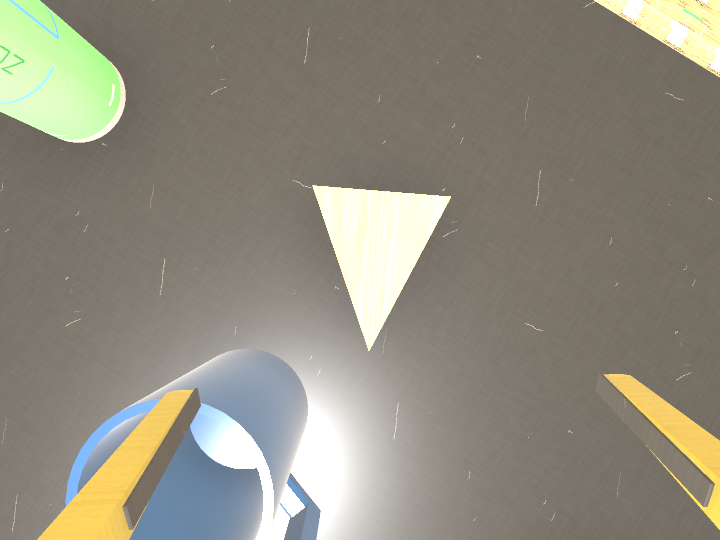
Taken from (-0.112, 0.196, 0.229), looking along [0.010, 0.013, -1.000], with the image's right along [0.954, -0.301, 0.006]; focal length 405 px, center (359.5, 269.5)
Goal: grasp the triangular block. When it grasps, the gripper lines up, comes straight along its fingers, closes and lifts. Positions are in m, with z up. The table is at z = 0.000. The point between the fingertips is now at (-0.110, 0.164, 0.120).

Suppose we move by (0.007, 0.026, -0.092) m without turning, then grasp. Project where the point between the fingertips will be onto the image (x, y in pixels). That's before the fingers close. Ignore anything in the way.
(377, 284)

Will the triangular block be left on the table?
Yes.
